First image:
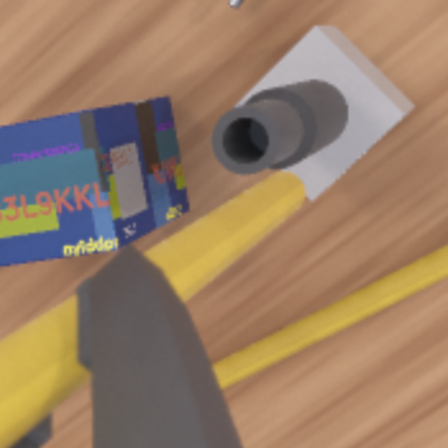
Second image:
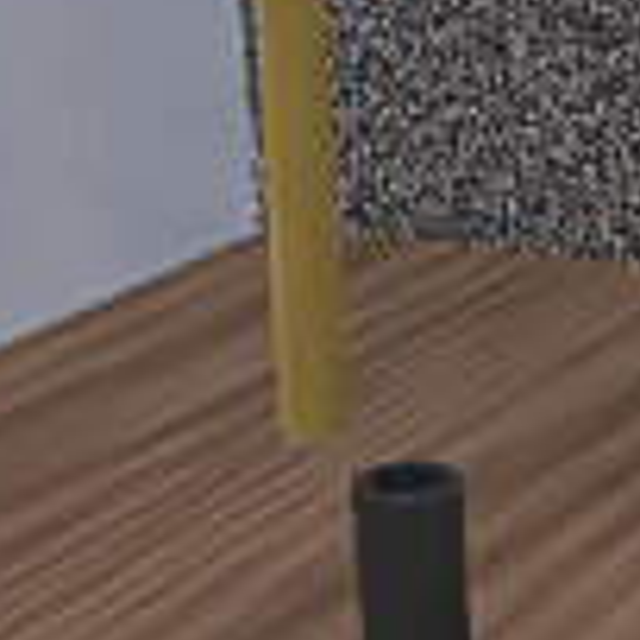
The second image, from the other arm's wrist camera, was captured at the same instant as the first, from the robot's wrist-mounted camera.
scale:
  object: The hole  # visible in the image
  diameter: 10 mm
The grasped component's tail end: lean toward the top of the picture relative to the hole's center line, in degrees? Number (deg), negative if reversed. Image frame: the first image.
-1

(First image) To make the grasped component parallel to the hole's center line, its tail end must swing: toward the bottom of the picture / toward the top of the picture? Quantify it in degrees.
1° up

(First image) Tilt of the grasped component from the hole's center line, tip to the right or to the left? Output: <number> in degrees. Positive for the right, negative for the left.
1

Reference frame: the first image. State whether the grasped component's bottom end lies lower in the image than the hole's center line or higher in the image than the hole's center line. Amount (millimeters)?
10 mm lower

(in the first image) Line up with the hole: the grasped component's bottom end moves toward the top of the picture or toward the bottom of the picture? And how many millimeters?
10 mm up
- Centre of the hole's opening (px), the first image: [245, 140]
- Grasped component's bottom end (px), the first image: [284, 192]
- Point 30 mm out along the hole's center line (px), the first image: [213, 153]
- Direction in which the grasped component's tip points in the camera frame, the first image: [0.36, -0.17, 0.92]
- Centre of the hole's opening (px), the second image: [407, 480]
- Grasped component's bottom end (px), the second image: [315, 433]
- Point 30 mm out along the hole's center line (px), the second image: [395, 256]
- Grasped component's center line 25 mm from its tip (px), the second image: [304, 248]
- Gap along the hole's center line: 5 mm
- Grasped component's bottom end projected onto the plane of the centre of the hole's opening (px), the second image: [317, 465]
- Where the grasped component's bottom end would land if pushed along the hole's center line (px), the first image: [287, 190]

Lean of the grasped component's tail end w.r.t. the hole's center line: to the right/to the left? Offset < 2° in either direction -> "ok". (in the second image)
ok
